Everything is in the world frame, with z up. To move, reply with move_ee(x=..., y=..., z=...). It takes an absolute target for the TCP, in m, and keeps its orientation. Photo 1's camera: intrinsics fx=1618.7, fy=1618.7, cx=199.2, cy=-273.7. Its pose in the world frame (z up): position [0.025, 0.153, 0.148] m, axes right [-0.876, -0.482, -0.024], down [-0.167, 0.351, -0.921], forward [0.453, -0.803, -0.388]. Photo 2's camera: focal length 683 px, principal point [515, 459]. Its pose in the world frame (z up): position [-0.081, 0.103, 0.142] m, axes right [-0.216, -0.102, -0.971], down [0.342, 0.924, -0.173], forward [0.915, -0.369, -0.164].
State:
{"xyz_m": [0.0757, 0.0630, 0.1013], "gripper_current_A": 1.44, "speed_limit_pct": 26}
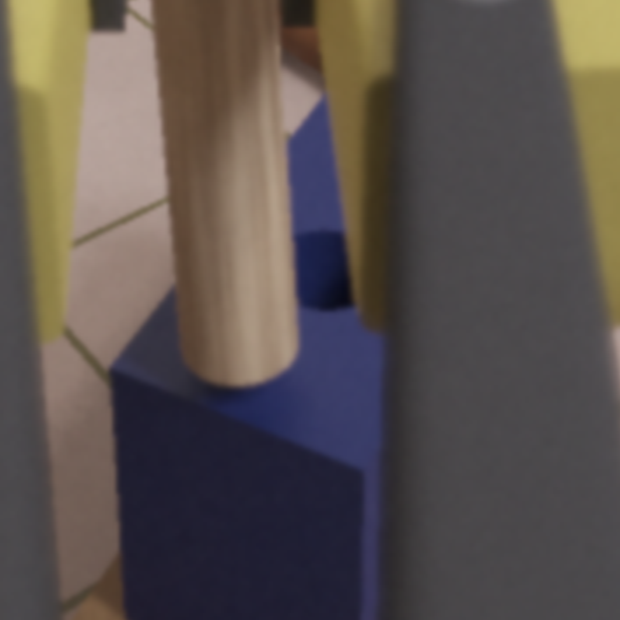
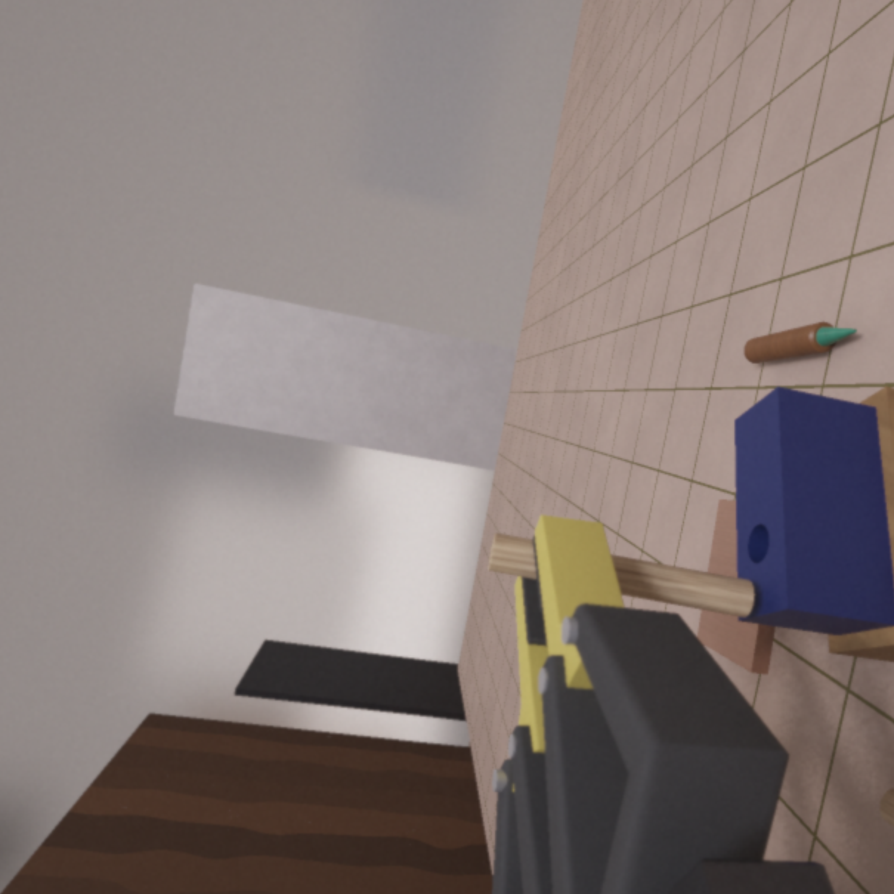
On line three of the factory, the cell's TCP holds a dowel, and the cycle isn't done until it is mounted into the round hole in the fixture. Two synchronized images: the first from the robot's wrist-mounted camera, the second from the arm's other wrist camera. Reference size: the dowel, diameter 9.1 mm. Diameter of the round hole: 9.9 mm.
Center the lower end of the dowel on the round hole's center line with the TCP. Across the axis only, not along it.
move_ee(x=0.0748, y=0.0489, z=0.1013)
